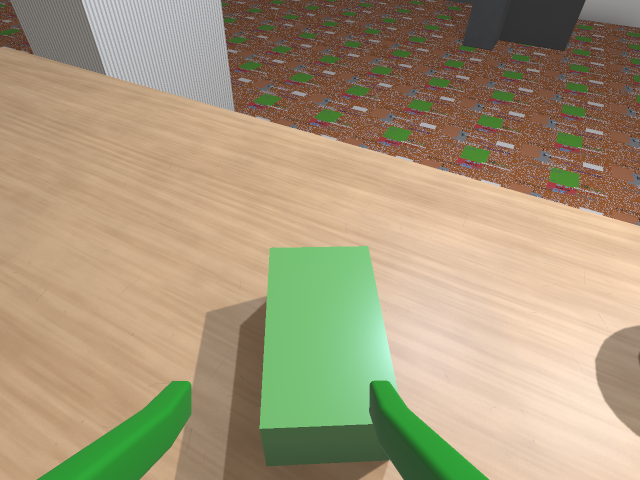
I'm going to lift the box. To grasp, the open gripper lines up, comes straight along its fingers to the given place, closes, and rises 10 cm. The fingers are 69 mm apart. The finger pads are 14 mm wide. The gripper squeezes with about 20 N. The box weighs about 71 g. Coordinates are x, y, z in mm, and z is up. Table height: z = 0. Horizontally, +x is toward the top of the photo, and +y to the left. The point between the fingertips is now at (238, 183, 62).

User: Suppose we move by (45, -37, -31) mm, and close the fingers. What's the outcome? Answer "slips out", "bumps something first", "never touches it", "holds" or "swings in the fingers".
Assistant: bumps something first

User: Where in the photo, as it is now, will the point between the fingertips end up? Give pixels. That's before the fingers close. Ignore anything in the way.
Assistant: (360, 345)

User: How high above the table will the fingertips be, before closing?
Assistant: 31 mm

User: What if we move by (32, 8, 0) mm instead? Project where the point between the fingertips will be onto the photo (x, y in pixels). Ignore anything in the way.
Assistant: (267, 330)

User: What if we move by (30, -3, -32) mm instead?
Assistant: (293, 369)
